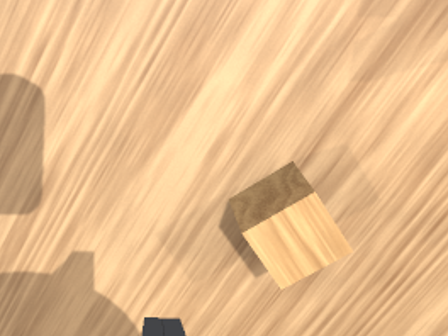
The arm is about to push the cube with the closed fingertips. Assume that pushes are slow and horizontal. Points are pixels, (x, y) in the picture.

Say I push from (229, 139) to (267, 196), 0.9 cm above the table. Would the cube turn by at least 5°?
No

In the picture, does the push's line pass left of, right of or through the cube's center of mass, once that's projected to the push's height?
Through it

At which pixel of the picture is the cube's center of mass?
(287, 223)
